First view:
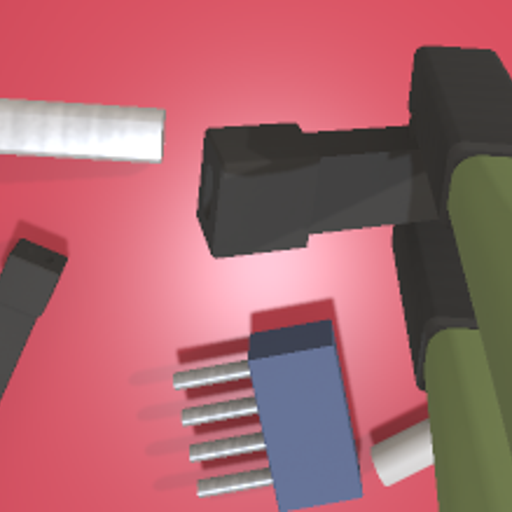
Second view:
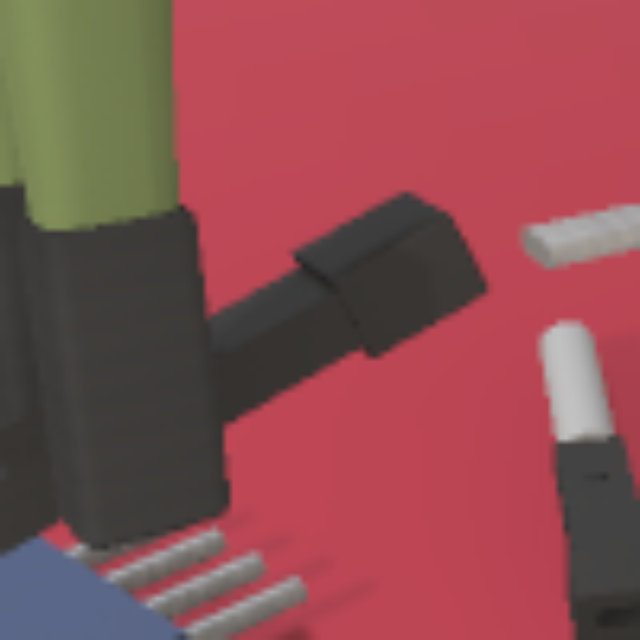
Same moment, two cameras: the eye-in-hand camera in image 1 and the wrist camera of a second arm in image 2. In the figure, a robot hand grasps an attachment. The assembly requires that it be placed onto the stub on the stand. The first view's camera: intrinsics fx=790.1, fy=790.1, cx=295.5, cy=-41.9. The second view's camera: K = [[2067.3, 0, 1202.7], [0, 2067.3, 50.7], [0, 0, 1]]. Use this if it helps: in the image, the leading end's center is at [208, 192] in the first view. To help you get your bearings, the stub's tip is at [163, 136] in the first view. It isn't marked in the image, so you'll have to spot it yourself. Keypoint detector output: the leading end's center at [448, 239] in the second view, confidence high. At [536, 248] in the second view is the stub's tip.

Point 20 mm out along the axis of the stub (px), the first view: [370, 149]
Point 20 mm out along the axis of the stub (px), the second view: [267, 307]
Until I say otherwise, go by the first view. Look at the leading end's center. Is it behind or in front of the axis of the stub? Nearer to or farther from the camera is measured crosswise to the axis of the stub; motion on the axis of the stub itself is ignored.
Behind
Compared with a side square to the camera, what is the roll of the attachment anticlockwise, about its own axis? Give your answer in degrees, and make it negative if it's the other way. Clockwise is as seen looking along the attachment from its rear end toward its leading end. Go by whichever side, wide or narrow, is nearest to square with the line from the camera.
34
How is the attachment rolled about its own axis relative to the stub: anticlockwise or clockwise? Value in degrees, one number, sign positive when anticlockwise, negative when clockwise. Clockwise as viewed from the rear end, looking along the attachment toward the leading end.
10
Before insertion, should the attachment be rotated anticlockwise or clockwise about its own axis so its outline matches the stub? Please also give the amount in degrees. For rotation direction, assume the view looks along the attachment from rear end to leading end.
Clockwise, 10°
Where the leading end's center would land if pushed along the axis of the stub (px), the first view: [160, 189]
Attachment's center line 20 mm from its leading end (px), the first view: [391, 175]
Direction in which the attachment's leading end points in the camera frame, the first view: [-0.93, -0.01, -0.36]
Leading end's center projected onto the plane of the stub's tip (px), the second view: [505, 227]
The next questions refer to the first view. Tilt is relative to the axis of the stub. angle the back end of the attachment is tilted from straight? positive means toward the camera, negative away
-18°
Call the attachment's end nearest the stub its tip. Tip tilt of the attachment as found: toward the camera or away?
As found, the tip is tilted 18° toward the camera.
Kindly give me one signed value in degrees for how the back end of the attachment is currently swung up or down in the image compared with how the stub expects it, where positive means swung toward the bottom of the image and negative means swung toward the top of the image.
-8°
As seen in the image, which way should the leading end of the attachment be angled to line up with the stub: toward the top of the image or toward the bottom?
top
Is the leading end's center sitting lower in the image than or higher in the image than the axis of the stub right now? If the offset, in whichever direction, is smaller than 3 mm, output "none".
Lower
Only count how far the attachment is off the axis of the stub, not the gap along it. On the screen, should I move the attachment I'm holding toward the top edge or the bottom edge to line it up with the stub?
top
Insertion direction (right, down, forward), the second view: [0.75, -0.15, 0.65]
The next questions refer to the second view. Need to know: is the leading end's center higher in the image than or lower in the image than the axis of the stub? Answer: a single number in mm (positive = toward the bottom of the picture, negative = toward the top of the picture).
-2
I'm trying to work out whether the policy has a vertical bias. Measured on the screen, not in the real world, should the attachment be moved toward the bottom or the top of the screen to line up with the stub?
Bottom
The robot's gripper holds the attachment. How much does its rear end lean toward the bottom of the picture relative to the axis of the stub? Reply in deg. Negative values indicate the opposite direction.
18
